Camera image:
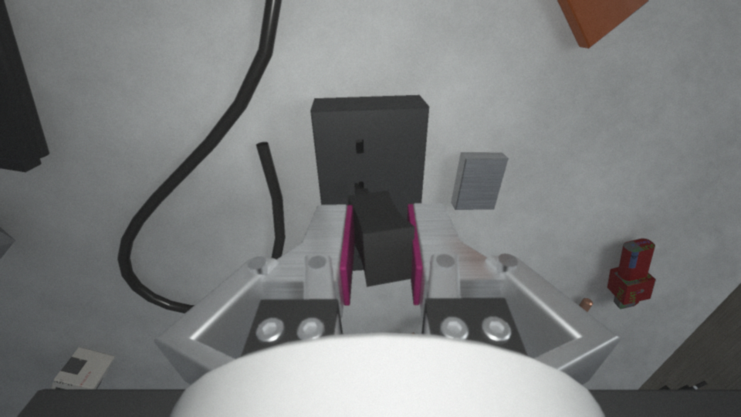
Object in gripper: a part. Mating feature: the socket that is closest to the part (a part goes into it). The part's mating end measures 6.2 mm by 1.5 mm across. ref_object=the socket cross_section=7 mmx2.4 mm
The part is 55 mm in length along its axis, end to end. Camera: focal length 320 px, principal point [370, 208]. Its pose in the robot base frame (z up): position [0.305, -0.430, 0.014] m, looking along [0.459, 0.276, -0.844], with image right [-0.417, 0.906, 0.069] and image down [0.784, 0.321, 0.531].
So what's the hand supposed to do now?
Tilt the part's tail end 9° left and 7° farther from the camera, pivoting on its tip. Move the part 2.2 mm right and 1.6 mm farther from the camera. Then guide it straight in.
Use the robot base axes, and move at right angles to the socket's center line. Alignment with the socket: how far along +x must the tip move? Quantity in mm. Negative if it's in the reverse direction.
0.4
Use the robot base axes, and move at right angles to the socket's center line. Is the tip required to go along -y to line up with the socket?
no
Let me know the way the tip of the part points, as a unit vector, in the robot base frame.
[0.18, -0.08, -0.98]
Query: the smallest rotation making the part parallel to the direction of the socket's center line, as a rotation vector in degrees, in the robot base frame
[4, 10, 0]
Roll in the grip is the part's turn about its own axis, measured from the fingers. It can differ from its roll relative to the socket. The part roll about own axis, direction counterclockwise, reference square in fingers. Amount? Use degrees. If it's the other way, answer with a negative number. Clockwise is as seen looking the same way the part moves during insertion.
1
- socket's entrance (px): [361, 188]
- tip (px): [356, 189]
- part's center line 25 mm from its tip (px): [368, 213]
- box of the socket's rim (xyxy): [358, 181, 364, 195]
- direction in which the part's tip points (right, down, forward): [-0.21, -0.40, 0.89]
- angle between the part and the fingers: 18°
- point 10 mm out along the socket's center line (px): [362, 199]
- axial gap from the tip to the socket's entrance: 3.6 mm
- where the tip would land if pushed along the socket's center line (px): [356, 185]
